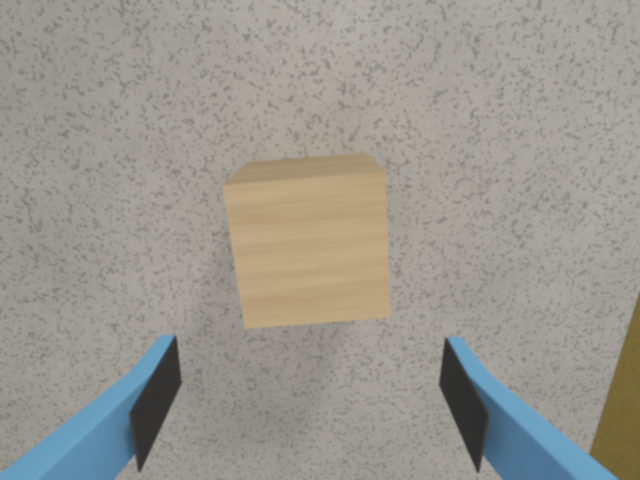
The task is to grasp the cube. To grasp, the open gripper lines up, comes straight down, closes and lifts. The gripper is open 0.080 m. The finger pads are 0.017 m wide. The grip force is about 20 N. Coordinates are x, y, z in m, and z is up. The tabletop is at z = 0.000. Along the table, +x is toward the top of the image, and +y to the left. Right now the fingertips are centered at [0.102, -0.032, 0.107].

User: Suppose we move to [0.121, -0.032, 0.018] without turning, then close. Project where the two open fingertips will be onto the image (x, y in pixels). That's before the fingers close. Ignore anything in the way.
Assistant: [229, 219] and [391, 221]

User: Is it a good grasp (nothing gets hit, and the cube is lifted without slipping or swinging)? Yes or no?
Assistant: Yes

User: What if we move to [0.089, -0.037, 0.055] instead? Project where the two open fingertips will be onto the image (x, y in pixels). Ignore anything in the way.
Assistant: [230, 314] and [414, 315]

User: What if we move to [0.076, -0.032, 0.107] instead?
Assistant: [188, 427] and [434, 428]

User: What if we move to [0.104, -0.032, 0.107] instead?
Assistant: [179, 354] and [442, 356]

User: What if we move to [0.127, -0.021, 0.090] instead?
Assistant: [150, 263] and [397, 266]

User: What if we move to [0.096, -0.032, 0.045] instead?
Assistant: [223, 288] and [400, 290]

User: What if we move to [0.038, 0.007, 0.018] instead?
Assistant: [170, 363] and [314, 364]

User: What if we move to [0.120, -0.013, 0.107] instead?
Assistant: [105, 305] and [380, 307]

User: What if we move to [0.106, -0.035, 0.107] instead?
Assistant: [188, 348] and [452, 350]
